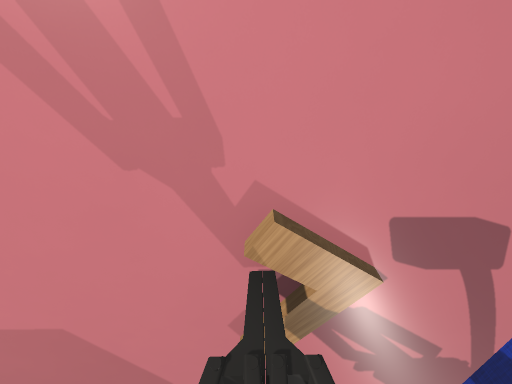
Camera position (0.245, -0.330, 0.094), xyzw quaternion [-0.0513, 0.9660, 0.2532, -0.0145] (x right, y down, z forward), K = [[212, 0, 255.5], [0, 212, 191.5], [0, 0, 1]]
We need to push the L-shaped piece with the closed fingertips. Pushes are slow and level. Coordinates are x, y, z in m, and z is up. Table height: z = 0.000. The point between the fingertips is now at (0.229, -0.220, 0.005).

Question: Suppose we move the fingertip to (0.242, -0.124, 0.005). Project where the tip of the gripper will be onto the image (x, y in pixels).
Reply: (233, 352)

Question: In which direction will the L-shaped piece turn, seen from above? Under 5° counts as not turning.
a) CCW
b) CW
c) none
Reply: c
